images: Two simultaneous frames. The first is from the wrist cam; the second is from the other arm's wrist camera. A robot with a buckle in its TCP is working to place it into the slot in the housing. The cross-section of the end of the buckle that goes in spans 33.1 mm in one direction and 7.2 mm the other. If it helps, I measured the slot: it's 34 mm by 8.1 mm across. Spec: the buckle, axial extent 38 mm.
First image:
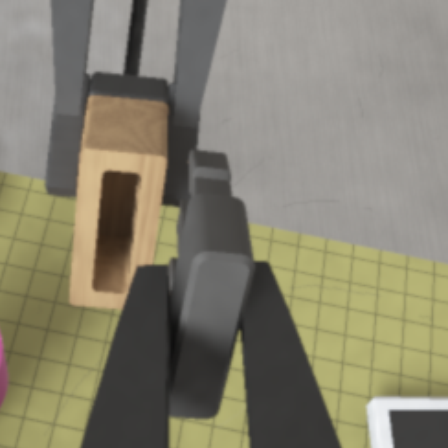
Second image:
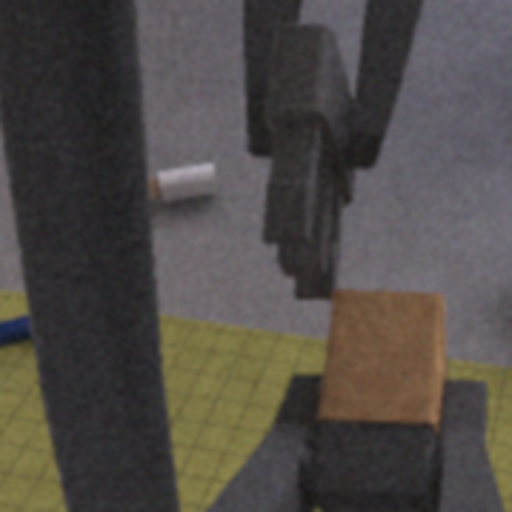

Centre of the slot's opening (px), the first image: (115, 234)
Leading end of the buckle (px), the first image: (196, 213)
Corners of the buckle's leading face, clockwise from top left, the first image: (190, 148), (227, 153), (201, 273), (167, 269)
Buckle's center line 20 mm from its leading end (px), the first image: (201, 276)
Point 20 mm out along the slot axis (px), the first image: (109, 300)
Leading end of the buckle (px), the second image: (301, 271)
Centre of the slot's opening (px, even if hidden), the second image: (395, 341)
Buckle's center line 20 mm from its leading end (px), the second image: (312, 164)
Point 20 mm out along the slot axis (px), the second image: (404, 238)
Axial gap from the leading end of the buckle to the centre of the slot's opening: 6.6 mm
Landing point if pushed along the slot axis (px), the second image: (295, 308)
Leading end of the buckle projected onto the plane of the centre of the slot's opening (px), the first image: (195, 193)

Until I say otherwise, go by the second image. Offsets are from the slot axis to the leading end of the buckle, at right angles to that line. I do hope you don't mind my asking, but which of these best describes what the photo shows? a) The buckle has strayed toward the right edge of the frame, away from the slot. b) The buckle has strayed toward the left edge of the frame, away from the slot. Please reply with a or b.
b

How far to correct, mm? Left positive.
-17.4 mm

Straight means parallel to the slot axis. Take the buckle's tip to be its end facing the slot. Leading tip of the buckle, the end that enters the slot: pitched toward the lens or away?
Away

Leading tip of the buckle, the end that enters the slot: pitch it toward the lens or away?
Toward the lens

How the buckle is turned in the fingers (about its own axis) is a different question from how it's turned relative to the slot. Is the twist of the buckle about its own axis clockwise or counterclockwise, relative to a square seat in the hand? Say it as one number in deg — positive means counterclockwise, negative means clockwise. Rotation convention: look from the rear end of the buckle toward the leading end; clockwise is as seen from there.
-11

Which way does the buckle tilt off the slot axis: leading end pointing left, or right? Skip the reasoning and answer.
Right

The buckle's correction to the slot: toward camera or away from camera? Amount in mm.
Away from camera, 10.9 mm.

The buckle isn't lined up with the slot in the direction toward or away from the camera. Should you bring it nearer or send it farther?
Farther

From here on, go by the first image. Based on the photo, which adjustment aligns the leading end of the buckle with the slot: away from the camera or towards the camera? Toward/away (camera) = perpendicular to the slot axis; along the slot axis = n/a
Away

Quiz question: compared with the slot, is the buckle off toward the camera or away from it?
Toward it
